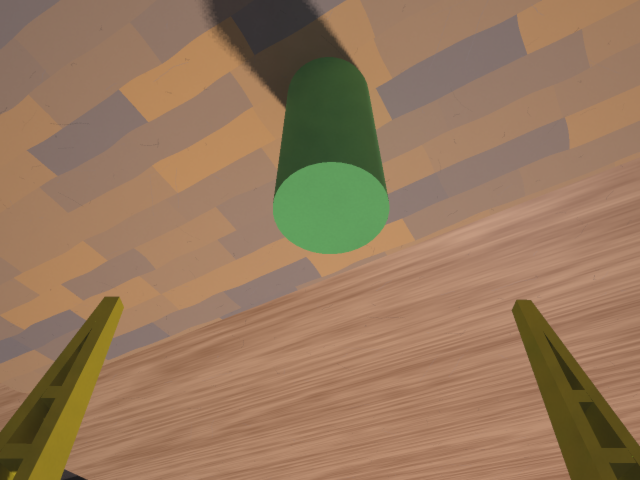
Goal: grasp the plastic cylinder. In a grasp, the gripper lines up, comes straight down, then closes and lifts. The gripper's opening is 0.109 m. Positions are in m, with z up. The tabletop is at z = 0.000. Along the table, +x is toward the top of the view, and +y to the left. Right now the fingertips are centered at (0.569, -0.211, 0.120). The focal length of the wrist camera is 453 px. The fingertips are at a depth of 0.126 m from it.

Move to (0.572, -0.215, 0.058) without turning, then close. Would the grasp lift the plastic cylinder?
Yes

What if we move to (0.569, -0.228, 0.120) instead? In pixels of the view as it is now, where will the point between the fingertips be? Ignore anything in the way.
(376, 303)

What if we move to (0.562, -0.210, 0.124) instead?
(314, 331)
